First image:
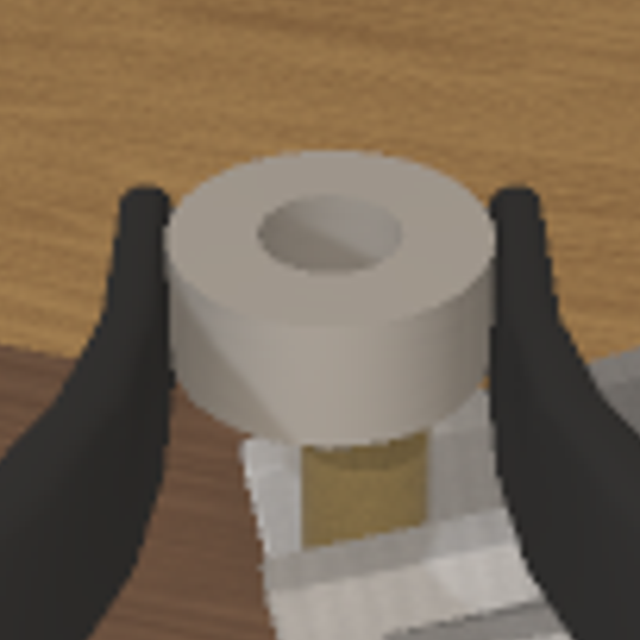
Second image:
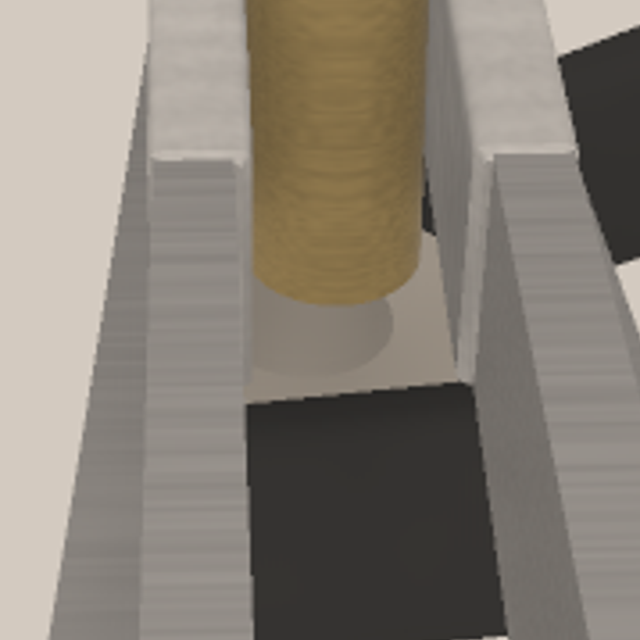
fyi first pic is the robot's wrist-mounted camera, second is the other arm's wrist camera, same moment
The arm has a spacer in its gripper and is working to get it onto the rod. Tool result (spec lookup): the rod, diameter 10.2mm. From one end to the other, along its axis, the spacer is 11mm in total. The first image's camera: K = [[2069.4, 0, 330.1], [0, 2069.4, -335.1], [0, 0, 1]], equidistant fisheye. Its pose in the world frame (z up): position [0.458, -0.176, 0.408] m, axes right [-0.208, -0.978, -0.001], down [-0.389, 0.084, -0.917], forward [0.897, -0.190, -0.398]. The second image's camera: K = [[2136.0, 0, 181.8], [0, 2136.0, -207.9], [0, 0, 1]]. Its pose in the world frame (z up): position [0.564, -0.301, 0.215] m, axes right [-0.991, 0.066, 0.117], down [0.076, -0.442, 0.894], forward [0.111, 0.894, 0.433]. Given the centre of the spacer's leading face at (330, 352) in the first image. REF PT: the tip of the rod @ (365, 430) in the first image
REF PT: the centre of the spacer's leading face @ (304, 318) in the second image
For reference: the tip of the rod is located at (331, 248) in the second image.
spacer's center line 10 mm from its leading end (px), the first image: (330, 244)
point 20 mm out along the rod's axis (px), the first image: (365, 218)
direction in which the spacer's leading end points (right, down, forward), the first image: [0.00, 0.96, 0.29]
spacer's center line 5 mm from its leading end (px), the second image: (302, 384)
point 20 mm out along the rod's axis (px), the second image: (328, 512)
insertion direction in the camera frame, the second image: [-0.02, -0.90, -0.43]
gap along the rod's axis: 7 mm
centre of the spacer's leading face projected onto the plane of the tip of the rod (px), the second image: (304, 223)
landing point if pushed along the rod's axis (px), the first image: (331, 422)
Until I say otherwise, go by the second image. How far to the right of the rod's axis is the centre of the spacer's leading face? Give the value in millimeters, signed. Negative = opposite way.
-2
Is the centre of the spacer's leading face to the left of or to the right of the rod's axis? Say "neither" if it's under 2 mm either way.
neither
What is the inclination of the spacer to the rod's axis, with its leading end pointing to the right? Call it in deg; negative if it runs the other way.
1
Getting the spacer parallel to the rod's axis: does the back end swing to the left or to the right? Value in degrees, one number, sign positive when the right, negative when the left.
1
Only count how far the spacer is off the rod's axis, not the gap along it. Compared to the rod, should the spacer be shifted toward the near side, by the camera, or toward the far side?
Toward the near side, 2 mm.
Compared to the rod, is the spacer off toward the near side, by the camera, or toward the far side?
Toward the far side, 2 mm.
